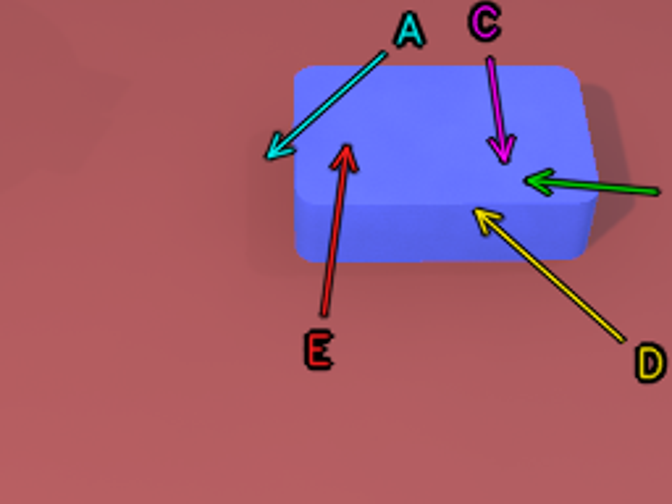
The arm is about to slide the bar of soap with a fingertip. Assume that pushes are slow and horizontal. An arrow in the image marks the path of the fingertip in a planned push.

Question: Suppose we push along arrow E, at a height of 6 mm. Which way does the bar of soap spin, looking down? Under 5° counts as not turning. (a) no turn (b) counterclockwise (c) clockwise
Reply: c
